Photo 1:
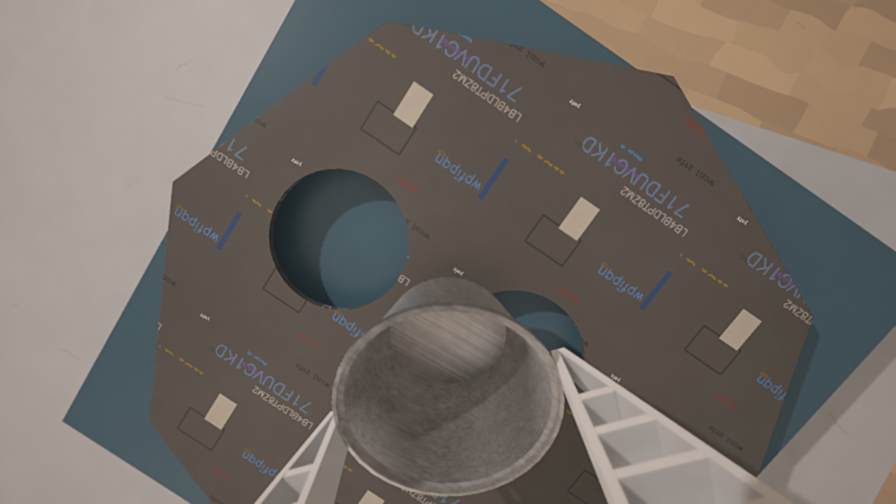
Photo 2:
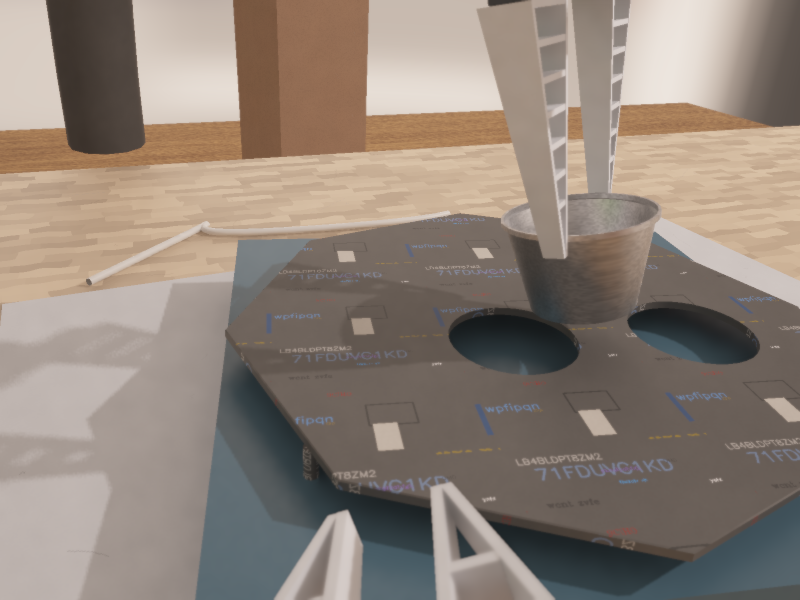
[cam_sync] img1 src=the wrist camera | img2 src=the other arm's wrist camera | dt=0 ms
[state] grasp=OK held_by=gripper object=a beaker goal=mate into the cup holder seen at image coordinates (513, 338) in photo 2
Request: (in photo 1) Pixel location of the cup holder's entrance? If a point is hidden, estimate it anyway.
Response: (513, 358)

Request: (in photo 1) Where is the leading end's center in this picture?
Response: (448, 333)

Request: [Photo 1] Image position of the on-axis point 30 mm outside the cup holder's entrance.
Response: (522, 398)

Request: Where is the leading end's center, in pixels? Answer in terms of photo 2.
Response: (582, 303)

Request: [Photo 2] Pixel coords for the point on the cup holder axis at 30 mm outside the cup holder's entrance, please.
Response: (522, 270)

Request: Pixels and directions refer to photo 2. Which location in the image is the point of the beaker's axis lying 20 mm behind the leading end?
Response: (580, 255)

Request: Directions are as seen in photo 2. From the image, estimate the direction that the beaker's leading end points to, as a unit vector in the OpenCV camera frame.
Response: [0.14, 0.93, 0.35]

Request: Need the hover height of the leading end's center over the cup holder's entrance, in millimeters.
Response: 14.2

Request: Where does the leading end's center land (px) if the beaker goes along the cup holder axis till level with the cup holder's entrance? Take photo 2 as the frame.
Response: (576, 334)

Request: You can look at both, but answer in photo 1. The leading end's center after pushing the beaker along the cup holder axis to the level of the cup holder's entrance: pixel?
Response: (450, 320)

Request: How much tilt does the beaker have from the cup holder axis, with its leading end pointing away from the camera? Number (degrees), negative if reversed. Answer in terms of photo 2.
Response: -3

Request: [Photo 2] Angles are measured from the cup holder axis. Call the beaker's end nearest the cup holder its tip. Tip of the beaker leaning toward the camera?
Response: Yes

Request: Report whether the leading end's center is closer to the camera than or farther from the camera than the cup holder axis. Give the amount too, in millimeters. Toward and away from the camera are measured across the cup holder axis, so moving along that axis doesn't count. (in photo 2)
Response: 12.5 mm farther

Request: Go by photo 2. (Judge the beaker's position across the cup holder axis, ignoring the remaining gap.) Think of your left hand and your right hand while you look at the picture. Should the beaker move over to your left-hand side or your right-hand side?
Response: It should move over to the left-hand side.

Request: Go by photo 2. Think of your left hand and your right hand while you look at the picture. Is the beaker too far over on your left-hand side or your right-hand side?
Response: It's too far over on the right-hand side.

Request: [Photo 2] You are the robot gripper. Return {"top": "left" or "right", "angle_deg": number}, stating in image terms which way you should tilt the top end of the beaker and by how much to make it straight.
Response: {"top": "right", "angle_deg": 11}

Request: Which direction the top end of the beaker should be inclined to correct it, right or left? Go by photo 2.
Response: It should be inclined to the right.
